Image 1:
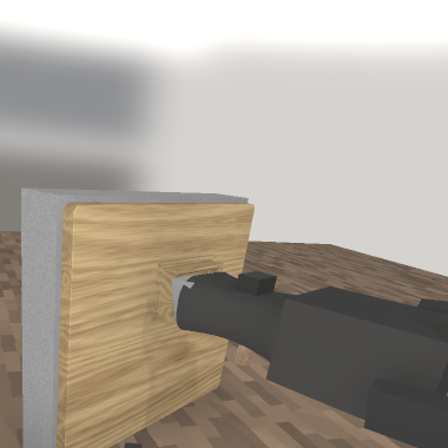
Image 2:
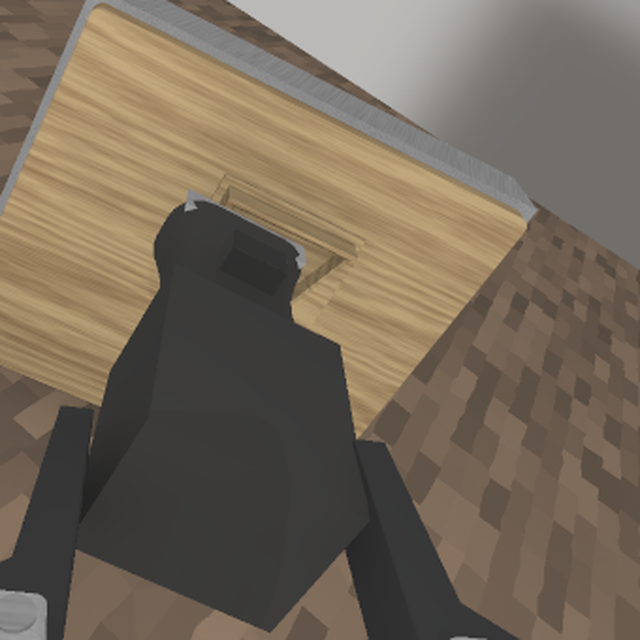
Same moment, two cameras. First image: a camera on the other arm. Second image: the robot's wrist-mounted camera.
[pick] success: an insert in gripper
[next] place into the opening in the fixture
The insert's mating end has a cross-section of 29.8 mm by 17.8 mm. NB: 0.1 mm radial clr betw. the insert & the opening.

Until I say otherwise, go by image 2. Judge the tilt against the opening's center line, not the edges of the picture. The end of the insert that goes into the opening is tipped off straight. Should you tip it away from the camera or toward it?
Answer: toward
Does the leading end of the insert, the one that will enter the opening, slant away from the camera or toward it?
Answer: away
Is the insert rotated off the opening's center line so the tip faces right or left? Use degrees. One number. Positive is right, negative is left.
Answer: 1
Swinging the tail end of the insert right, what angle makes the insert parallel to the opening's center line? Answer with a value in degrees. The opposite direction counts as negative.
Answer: 1
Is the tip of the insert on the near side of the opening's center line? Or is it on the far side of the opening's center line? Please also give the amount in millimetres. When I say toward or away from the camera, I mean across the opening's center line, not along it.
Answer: near side, 8.7 mm
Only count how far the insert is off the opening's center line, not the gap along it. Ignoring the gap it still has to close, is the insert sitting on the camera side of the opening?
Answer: Yes
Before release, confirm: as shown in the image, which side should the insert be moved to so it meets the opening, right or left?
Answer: Right
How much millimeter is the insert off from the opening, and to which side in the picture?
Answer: 10.1 mm to the left
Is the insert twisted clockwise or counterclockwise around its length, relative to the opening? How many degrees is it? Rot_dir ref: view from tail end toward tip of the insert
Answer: clockwise, 1°
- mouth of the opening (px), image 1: [197, 293]
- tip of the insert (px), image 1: [191, 296]
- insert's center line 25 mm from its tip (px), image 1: [246, 313]
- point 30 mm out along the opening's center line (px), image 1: [261, 312]
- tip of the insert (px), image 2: [227, 246]
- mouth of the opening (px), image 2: [271, 264]
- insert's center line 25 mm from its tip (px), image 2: [225, 302]
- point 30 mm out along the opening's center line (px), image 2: [279, 336]
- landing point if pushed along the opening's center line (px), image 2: [227, 235]
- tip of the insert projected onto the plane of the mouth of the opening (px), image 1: [180, 292]
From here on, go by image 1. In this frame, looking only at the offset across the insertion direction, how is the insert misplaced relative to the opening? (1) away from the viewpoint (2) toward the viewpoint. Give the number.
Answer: 2
